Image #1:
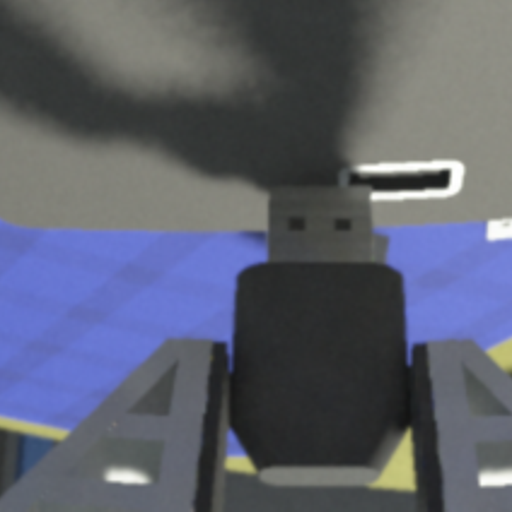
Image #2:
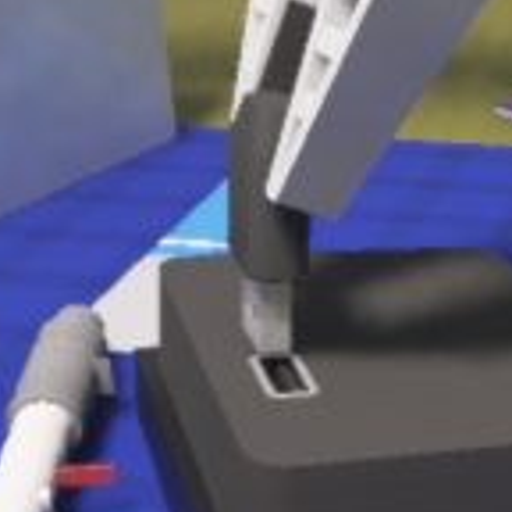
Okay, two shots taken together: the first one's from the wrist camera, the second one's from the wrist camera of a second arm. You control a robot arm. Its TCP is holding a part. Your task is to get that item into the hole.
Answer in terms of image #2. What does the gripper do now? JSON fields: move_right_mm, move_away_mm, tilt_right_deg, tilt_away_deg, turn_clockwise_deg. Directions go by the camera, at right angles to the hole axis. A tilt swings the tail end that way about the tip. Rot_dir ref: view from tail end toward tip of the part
{"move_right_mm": 2.6, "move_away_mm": -9.3, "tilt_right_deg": 1, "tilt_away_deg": -2, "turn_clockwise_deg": 0}
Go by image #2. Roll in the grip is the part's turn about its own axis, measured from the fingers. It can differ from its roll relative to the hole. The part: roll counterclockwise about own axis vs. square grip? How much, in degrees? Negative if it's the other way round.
0
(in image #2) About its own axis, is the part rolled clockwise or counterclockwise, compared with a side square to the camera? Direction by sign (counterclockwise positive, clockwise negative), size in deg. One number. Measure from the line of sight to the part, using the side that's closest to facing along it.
13
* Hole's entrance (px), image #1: (400, 181)
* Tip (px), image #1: (320, 195)
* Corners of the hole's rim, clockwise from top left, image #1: (348, 171), (453, 166), (450, 189), (347, 194)
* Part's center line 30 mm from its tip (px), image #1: (319, 424)
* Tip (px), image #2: (266, 340)
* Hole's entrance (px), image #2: (283, 374)
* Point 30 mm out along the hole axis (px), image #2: (289, 173)
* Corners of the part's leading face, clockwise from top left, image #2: (243, 327), (272, 325), (290, 353), (260, 355)
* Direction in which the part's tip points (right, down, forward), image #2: [-0.10, 0.93, 0.35]
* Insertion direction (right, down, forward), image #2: [-0.12, 0.92, 0.39]
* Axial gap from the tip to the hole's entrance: 1.4 mm
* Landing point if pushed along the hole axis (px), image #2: (266, 349)
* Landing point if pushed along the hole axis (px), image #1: (319, 185)
